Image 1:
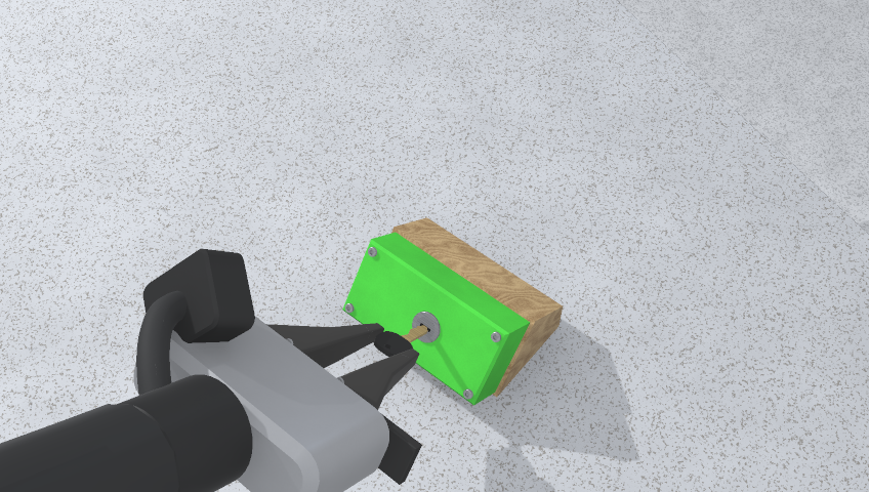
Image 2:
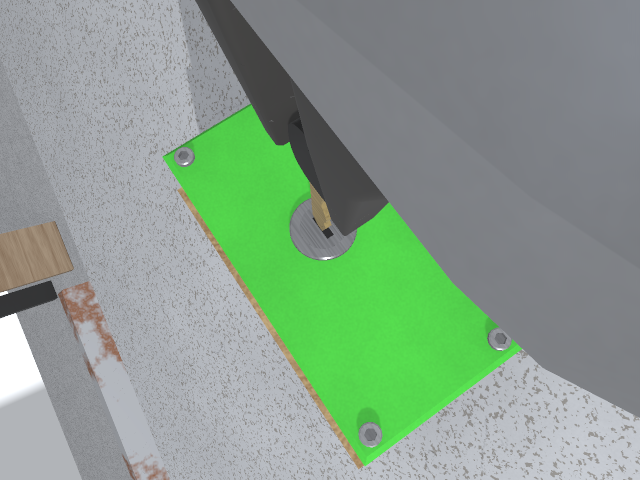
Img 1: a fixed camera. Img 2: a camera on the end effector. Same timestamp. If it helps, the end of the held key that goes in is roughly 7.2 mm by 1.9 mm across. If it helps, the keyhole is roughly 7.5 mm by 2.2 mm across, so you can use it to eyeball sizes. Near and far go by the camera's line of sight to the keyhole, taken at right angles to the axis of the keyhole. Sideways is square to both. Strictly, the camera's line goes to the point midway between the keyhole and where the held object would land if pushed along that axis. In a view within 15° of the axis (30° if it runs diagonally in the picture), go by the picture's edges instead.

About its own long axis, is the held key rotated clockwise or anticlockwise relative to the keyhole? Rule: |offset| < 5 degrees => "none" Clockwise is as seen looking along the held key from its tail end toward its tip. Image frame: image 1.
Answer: none
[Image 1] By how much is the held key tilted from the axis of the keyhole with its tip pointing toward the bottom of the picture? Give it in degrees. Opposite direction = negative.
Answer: -3
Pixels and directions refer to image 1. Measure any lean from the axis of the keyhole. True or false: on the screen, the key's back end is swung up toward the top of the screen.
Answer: False
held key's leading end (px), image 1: [425, 327]
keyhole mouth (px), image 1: [425, 327]
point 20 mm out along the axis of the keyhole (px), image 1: [407, 335]
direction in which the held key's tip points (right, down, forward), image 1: [0.50, -0.22, 0.84]
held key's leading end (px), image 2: [322, 226]
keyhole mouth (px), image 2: [323, 226]
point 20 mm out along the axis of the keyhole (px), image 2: [320, 199]
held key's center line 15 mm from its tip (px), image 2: [321, 204]
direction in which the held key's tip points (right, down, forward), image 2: [0.02, 0.35, 0.94]
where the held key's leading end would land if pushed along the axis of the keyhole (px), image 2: [323, 226]
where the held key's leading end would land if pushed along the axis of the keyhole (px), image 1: [425, 327]
